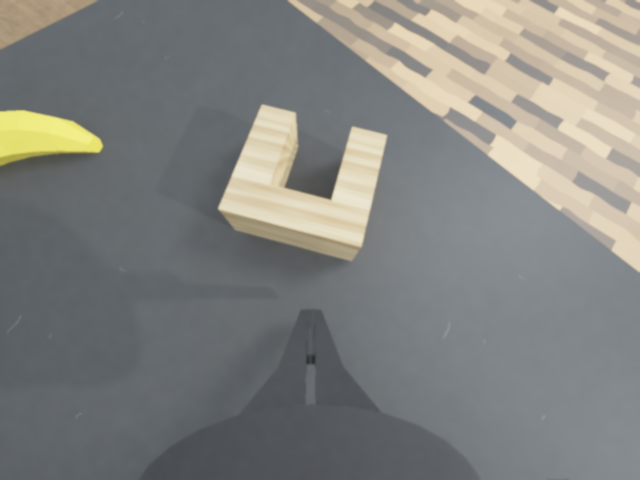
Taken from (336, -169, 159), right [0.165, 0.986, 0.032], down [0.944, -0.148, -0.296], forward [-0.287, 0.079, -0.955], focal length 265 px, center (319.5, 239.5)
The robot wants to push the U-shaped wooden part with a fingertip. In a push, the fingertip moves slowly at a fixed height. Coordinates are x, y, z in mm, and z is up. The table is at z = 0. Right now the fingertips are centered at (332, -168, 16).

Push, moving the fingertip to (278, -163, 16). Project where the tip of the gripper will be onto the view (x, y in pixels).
(306, 215)

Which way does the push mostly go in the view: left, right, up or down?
up

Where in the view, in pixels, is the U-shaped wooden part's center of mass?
(305, 191)

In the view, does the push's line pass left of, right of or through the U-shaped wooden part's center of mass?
Through it

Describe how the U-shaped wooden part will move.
It slides along with almost no turn.
